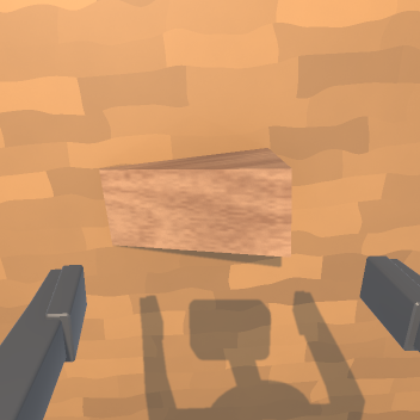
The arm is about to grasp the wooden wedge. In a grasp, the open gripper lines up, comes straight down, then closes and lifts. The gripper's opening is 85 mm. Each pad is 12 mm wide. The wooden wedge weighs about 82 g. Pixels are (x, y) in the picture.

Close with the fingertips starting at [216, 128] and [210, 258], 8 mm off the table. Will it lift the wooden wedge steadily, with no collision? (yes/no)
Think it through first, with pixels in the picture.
Way in: clear.
The fingers overlap it by 28 mm from their tips.
Width at the pads: 52 mm
Once gripped, the pads press on it about 5° from head-on.
Weight: about 82 g
Center of mass: [214, 203], 1 mm horizontally from the middle of where it's gripped
The pads can hold that.
Answer: yes
